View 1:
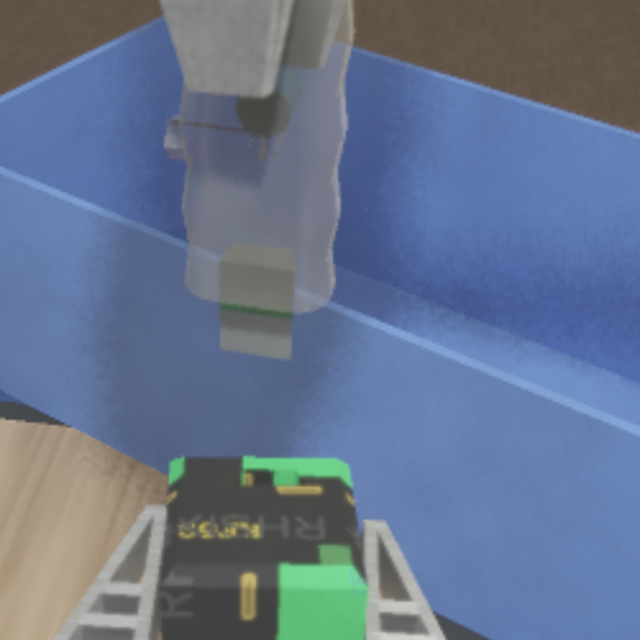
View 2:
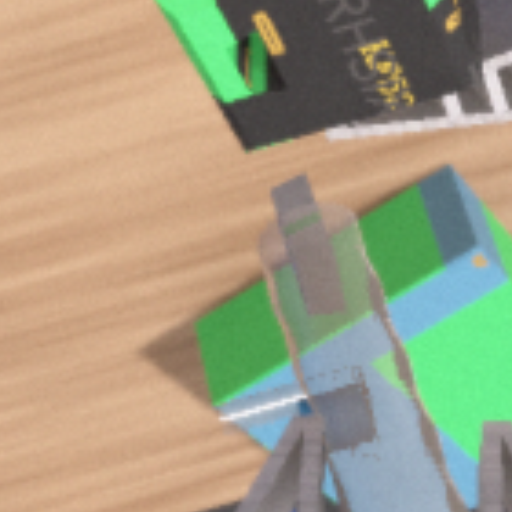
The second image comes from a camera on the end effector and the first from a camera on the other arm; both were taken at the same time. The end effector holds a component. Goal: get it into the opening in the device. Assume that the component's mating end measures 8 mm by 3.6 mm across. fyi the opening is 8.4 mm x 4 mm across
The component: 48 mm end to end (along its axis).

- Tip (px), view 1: (258, 345)
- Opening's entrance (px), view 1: (270, 477)
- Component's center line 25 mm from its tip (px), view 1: (262, 134)
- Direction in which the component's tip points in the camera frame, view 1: [-0.01, 0.64, 0.76]
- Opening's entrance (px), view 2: (255, 66)
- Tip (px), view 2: (293, 206)
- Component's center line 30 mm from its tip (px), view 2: (374, 434)
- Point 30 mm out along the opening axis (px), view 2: (251, 290)
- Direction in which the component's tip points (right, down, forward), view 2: [-0.27, -0.78, 0.56]
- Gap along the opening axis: 18.7 mm
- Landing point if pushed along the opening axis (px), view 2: (292, 71)
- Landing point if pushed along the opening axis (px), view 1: (254, 490)

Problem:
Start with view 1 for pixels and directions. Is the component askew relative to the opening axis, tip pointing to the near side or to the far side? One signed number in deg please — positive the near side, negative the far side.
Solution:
-14

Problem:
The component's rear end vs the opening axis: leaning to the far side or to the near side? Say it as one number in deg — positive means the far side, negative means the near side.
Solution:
-14

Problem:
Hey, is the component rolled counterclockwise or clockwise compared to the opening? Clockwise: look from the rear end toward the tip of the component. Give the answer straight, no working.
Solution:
Clockwise

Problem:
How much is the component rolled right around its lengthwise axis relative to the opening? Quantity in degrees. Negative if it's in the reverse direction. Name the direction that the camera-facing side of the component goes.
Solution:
-13

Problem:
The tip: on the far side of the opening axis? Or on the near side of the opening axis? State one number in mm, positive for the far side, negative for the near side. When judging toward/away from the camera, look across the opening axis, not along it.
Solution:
-3.4

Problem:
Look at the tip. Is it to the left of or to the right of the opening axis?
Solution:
Left

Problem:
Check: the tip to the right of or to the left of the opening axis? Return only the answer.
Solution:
Left

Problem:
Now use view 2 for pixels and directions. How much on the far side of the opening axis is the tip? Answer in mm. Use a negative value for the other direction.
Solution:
0.6
